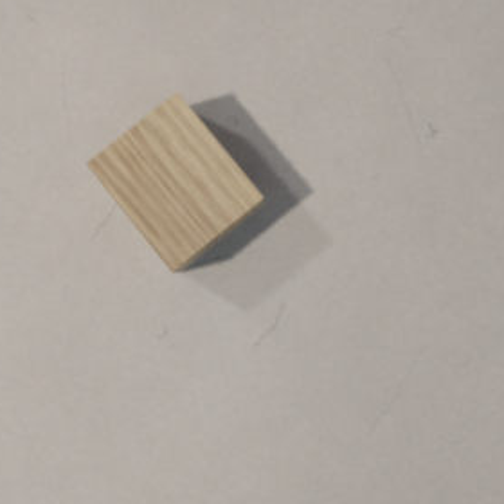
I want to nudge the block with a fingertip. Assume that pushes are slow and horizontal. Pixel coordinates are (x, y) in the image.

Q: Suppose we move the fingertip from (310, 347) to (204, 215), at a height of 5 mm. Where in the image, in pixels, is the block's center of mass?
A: (178, 184)

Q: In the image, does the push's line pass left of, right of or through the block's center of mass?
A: Through it

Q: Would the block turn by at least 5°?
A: No
